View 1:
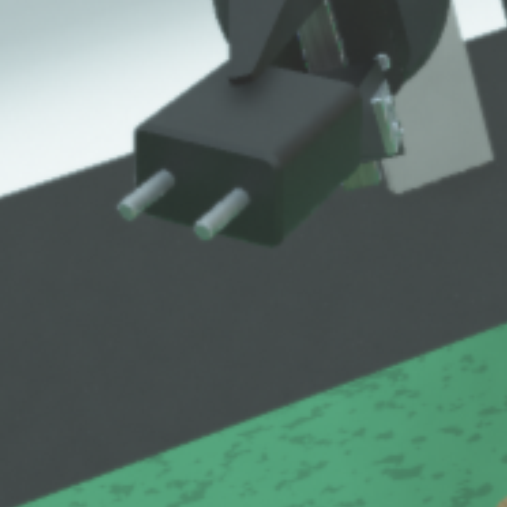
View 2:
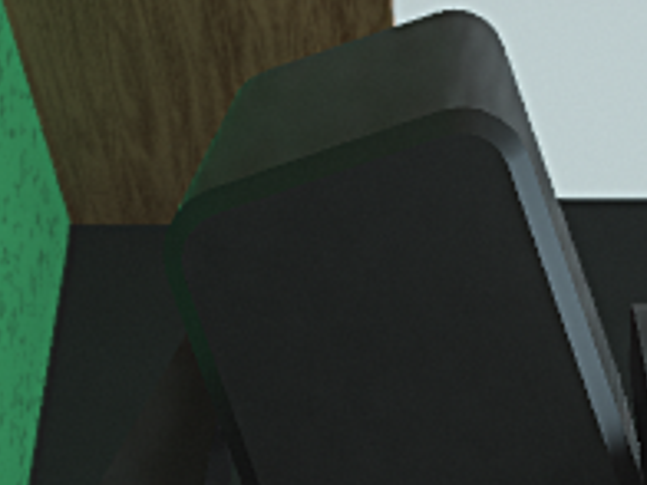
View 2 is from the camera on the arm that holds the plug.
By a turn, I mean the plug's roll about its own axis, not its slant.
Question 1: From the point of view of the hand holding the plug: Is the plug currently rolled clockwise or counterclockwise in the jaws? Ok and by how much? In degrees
Counterclockwise, 19°
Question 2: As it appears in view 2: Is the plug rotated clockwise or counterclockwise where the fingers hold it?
Counterclockwise
